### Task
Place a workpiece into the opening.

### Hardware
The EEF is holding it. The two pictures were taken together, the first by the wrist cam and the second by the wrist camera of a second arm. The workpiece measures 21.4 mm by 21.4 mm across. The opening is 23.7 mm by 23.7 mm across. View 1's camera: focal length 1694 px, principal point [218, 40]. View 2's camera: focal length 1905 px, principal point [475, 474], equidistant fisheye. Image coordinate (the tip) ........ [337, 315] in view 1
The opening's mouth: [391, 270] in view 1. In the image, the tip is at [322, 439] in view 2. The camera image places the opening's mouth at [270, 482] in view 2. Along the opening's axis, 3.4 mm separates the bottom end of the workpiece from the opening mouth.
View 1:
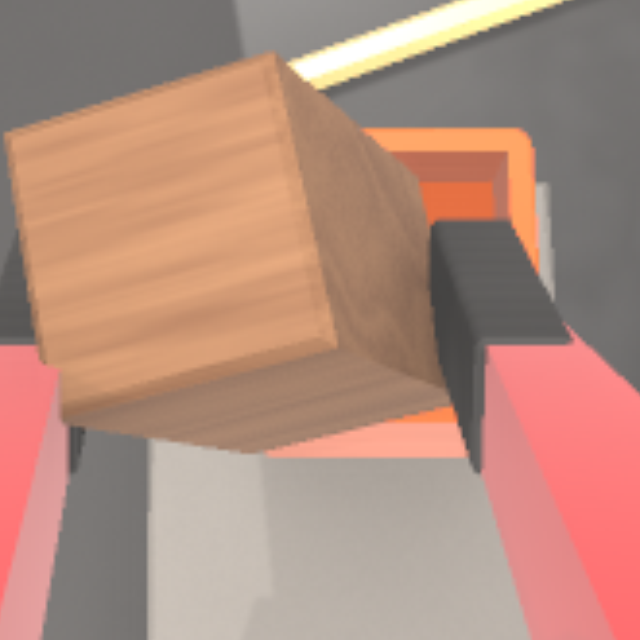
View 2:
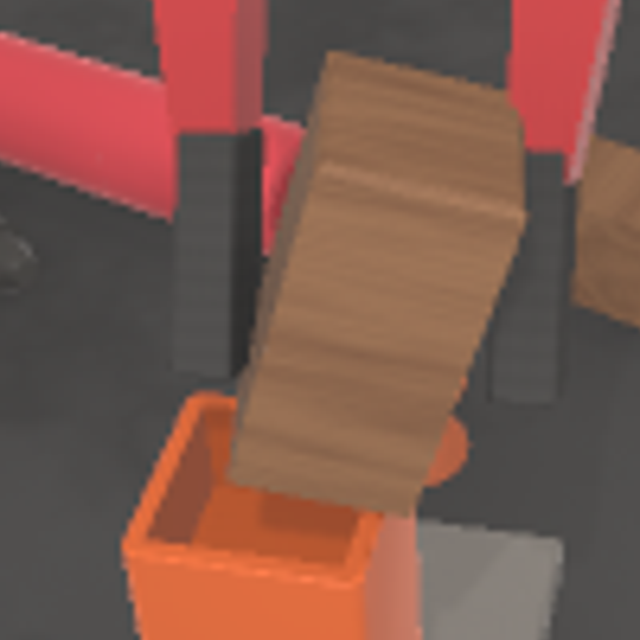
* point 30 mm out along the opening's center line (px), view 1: [409, 207]
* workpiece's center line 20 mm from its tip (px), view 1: [273, 286]
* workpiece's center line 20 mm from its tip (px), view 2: [362, 315]
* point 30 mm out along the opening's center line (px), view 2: [247, 279]
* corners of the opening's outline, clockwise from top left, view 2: [203, 404], [390, 427], [343, 567], [143, 539]
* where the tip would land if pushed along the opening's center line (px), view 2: [324, 460]
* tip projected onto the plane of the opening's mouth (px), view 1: [336, 320]

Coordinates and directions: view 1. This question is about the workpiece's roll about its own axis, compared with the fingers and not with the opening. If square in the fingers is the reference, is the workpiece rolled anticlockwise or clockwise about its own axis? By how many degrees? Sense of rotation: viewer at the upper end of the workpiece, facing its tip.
12° anticlockwise

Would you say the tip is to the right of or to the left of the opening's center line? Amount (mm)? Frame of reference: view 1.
5.4 mm left

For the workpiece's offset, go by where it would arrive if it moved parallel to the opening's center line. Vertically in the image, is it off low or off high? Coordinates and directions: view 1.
Low

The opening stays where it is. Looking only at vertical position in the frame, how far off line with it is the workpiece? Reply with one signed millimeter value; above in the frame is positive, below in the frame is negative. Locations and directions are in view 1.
-4.8 mm

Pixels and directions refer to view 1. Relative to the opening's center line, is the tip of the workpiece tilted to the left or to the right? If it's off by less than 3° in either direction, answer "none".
right

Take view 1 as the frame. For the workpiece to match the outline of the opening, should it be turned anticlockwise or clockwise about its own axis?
clockwise

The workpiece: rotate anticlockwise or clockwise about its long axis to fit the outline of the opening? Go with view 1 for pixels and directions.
clockwise

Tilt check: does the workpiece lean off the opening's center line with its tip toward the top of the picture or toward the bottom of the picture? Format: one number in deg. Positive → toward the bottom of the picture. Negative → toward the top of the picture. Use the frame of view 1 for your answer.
-1

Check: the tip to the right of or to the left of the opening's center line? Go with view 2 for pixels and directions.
right

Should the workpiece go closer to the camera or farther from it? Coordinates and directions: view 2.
Closer

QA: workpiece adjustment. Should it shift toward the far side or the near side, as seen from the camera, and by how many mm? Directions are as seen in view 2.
Near side, 2.8 mm
